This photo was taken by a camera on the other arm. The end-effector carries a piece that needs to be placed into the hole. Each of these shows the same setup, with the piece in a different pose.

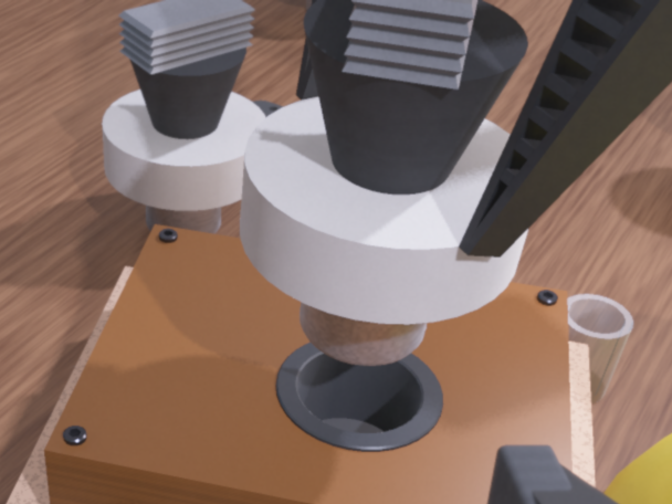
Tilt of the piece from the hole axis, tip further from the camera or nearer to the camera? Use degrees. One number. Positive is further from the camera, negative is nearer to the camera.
1

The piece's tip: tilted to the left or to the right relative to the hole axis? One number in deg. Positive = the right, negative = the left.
0
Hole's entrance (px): [359, 387]
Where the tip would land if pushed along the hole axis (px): [350, 387]

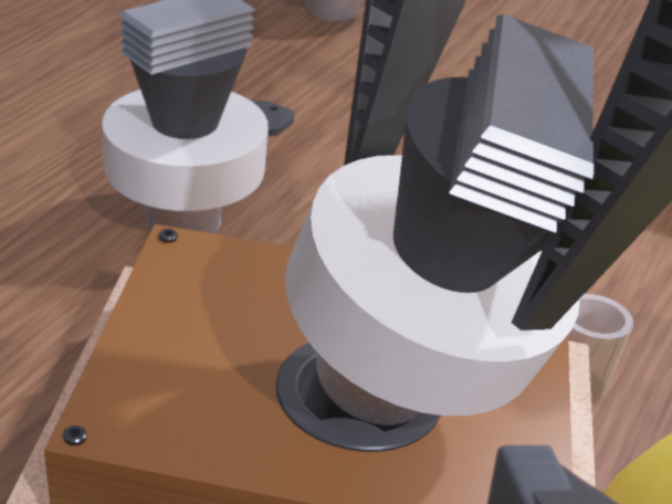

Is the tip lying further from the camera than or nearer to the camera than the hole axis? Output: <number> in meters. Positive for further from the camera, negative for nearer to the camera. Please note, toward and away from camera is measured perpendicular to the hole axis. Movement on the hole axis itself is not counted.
-0.001

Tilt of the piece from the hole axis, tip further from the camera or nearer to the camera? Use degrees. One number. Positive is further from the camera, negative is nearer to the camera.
5

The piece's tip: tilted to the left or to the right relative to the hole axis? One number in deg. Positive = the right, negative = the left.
-14
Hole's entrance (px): [359, 387]
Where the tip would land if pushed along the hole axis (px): [368, 393]

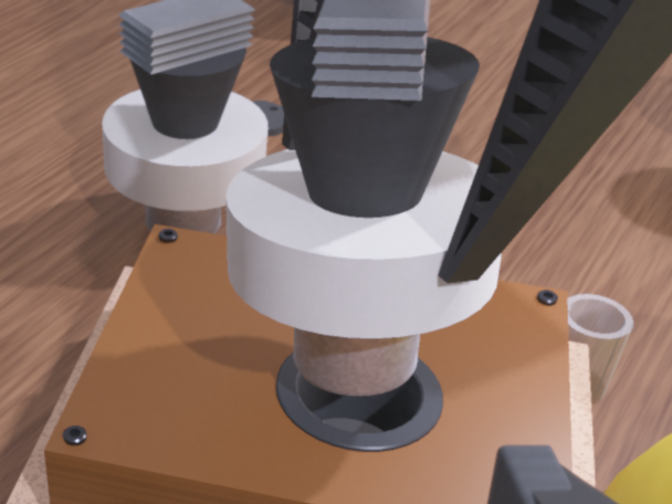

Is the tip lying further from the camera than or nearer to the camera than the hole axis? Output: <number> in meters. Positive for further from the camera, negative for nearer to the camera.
-0.002

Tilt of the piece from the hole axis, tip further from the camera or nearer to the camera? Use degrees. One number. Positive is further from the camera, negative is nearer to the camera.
-7

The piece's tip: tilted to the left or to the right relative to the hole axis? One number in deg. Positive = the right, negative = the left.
5
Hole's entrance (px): [359, 387]
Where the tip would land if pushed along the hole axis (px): [349, 390]

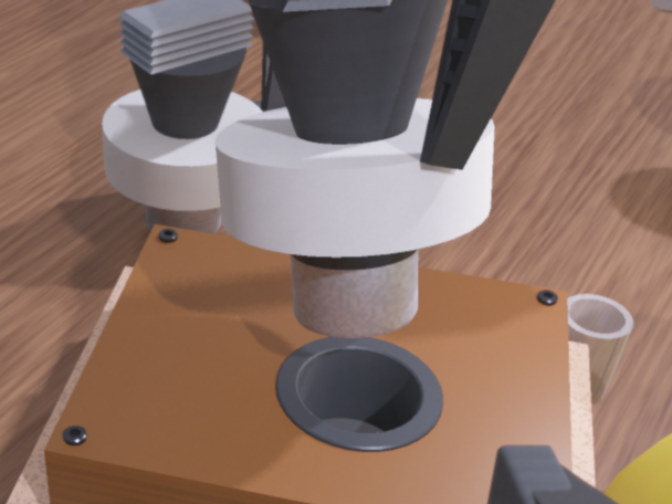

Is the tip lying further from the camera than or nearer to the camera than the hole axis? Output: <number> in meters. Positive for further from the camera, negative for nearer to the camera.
0.005

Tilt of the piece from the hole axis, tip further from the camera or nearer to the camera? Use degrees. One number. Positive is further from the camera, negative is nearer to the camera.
-14

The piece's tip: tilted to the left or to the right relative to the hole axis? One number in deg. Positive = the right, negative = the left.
10
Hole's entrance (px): [359, 387]
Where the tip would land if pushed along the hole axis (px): [344, 372]

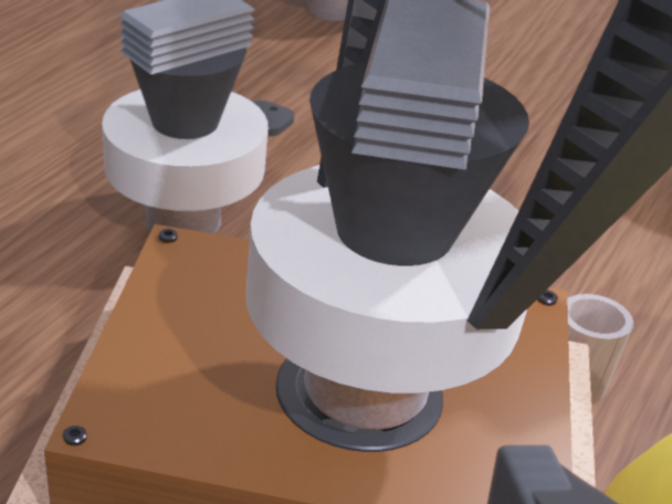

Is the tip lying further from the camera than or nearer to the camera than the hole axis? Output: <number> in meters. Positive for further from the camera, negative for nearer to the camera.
-0.007

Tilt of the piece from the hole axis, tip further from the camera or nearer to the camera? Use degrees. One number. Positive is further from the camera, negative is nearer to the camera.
-1

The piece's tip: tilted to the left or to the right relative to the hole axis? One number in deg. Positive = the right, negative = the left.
0
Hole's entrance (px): [359, 387]
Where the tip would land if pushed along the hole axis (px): [361, 409]

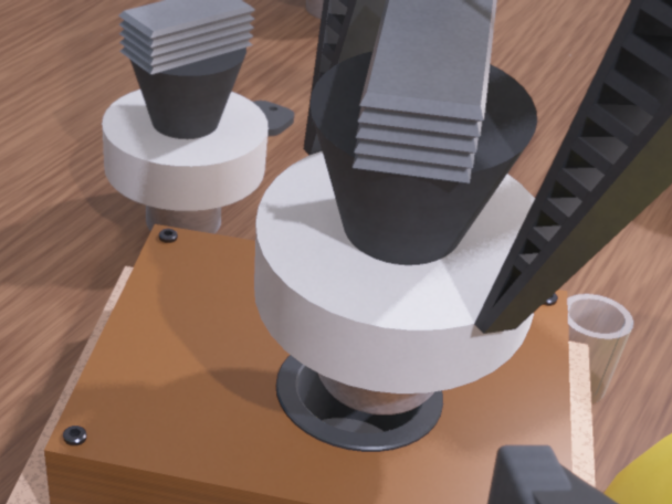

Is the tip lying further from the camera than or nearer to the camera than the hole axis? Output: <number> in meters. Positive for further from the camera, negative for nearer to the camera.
-0.004

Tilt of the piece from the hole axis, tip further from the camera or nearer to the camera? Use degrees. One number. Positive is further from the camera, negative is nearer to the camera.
6

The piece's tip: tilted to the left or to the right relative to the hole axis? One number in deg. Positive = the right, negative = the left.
1
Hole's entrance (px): [359, 387]
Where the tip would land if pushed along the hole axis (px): [371, 401]

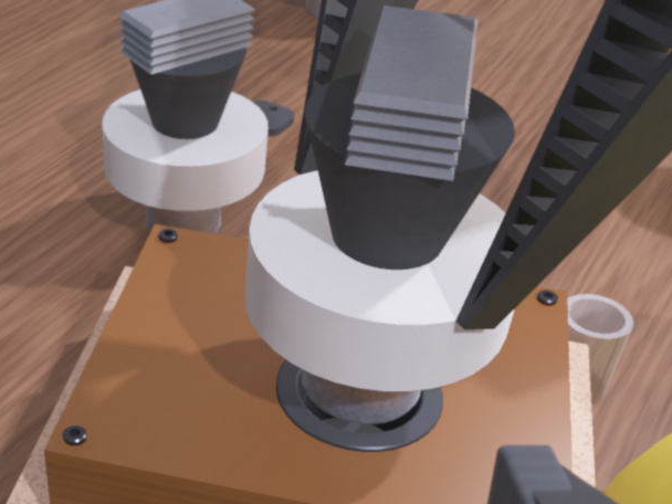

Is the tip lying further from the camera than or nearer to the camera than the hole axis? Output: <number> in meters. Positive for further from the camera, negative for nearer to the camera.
0.000

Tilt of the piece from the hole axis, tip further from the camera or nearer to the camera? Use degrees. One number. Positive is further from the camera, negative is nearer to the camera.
0

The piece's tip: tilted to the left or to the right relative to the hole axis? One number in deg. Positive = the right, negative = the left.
0
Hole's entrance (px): [359, 387]
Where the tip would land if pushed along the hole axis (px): [359, 387]

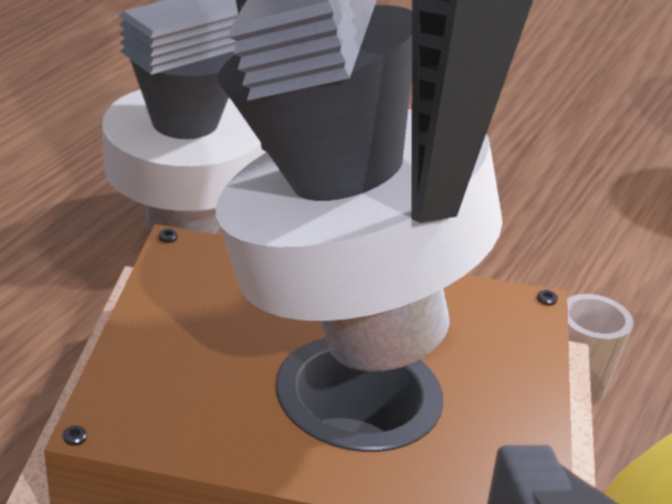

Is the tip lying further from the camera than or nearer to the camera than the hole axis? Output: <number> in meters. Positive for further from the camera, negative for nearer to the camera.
0.004

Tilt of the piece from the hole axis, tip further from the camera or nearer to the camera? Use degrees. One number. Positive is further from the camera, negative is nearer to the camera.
-3

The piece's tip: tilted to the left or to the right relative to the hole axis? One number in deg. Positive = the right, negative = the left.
21
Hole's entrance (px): [359, 387]
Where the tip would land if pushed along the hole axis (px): [379, 379]
